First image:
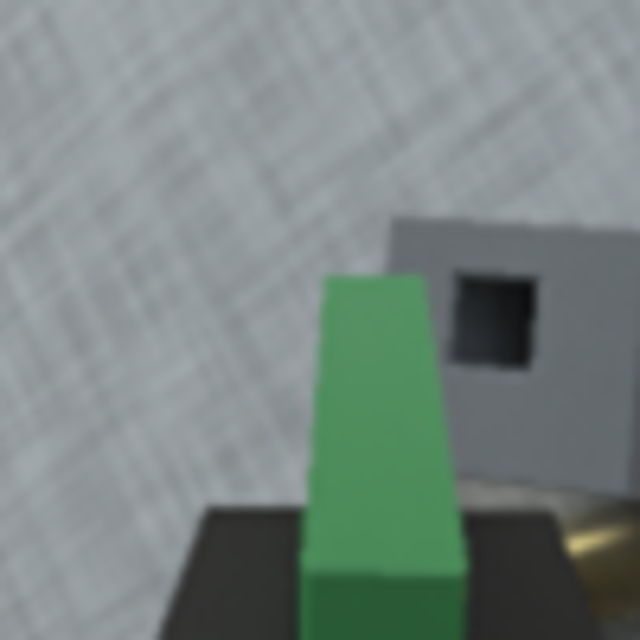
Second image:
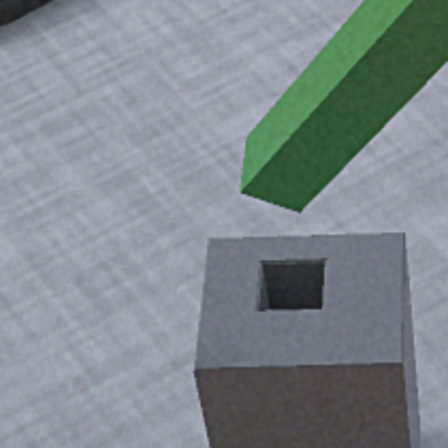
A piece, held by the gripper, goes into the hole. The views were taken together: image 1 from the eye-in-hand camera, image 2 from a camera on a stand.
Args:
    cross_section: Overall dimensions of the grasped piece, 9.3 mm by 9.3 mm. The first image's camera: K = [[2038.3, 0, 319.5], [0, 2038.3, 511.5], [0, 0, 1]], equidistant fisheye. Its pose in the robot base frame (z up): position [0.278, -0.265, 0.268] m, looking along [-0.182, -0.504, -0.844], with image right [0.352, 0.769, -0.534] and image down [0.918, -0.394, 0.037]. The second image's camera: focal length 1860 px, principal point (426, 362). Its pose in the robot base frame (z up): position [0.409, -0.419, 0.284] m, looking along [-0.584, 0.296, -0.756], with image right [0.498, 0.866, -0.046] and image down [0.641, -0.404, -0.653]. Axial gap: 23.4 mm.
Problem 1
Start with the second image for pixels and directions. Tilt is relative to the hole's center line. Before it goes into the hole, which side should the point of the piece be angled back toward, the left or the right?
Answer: It should be angled back toward the right.
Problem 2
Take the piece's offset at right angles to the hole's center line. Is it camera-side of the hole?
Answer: Yes.
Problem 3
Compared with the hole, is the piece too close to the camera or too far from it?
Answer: Too close
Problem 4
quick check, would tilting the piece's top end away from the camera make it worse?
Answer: no
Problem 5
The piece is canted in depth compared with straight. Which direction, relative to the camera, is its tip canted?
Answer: Away from the camera
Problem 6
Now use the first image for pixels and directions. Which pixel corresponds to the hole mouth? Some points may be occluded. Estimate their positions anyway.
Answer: (492, 323)
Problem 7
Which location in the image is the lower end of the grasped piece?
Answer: (372, 322)
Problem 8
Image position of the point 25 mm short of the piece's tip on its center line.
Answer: (374, 393)
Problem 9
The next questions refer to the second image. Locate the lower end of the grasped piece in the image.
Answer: (272, 176)
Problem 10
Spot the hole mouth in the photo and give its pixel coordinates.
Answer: (291, 284)
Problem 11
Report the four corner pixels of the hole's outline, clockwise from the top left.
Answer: (262, 262), (324, 260), (322, 307), (258, 308)
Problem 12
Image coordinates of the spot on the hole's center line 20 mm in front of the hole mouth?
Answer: (277, 188)
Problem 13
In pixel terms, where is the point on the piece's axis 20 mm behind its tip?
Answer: (335, 106)
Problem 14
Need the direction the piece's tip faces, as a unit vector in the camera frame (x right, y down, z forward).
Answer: [-0.48, 0.38, 0.79]
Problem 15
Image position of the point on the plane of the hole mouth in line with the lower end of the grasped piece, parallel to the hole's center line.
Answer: (289, 289)
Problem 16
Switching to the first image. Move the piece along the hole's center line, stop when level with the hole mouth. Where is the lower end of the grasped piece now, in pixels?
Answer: (488, 332)
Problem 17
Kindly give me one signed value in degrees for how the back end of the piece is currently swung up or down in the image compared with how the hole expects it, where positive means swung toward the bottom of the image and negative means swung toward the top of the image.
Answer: +13°
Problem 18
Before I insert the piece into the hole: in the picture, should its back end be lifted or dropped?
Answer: Lifted
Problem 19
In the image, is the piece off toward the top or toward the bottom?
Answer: Bottom
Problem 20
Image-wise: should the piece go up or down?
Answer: Up
